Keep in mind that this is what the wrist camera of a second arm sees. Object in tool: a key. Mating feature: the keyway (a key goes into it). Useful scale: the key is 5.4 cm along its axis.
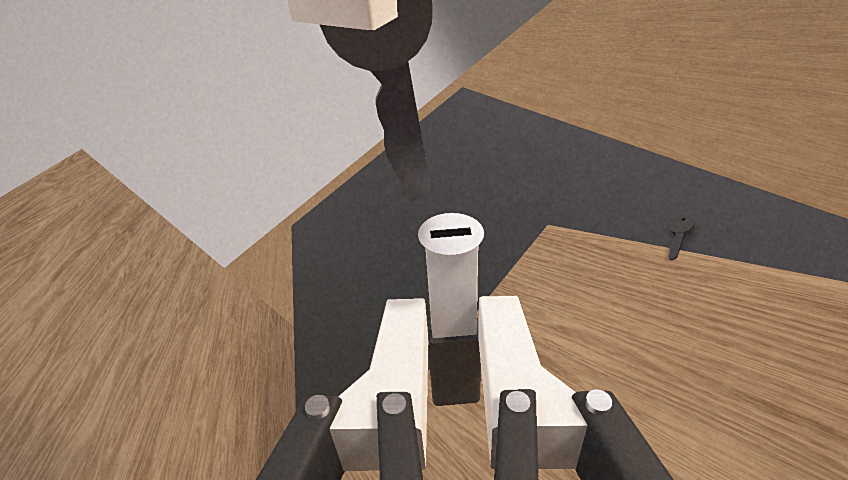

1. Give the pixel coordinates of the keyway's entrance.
(450, 232)

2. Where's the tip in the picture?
(414, 197)

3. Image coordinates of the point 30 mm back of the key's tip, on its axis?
(389, 79)

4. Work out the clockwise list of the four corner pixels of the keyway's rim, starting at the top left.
(429, 230), (470, 227), (472, 235), (430, 238)

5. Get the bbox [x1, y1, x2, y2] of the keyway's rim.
[429, 227, 472, 238]

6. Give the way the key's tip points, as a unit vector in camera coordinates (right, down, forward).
[0.16, 0.76, 0.63]

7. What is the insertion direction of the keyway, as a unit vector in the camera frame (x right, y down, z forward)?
[0.06, 0.77, 0.64]

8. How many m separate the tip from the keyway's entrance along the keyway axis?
0.001 m

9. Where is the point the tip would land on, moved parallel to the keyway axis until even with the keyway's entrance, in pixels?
(415, 200)

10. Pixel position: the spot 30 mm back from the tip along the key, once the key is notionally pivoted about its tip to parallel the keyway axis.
(404, 77)

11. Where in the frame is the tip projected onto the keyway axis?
(450, 229)

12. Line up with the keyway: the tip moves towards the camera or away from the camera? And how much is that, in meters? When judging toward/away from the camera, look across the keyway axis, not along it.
towards, 0.014 m

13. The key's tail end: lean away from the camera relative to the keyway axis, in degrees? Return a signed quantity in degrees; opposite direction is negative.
0

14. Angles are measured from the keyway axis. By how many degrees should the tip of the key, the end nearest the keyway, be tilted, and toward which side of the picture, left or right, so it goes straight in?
6° to the left

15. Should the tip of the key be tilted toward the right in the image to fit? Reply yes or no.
no
